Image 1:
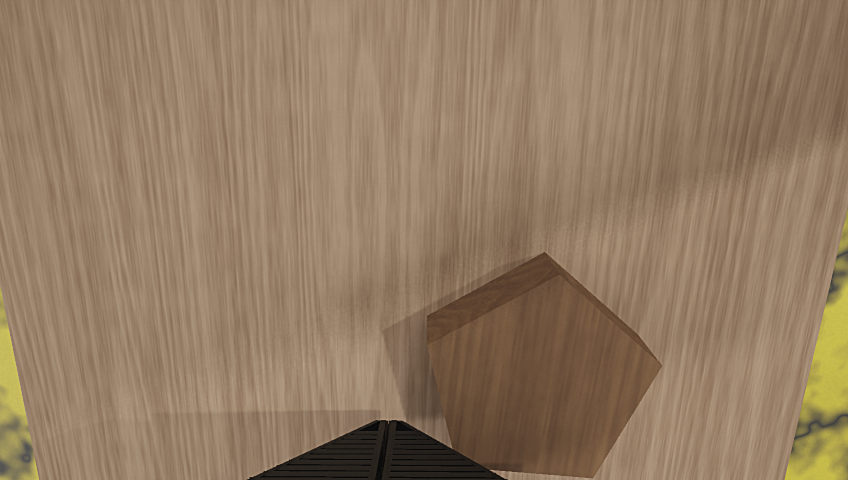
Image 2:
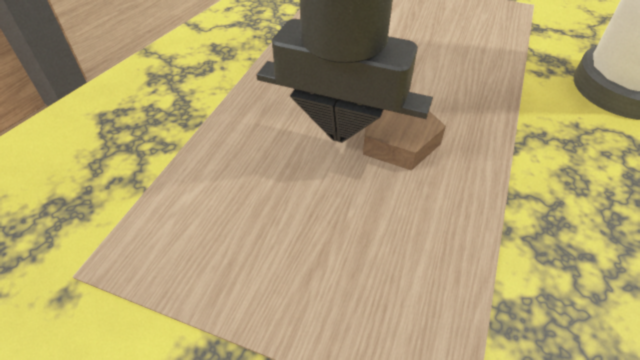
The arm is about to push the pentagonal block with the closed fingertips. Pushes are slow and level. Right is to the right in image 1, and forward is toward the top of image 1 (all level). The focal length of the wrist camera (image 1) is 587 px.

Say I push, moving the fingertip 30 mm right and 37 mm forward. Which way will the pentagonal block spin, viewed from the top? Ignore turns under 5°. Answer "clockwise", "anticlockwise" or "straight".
clockwise
